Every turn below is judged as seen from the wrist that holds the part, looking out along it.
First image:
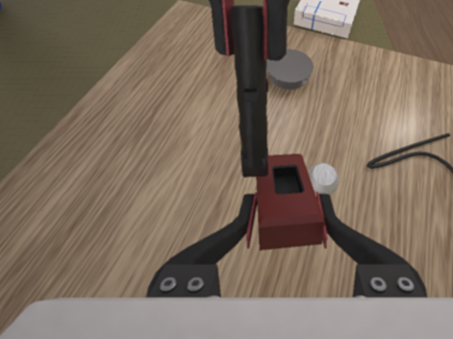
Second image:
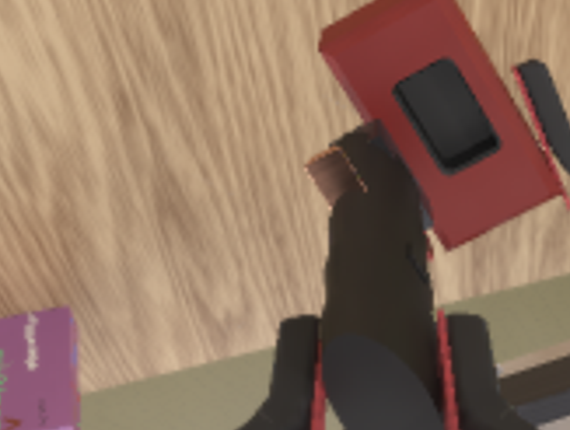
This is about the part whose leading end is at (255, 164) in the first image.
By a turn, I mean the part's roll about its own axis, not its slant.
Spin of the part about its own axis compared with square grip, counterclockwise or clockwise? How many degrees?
counterclockwise, 28 degrees
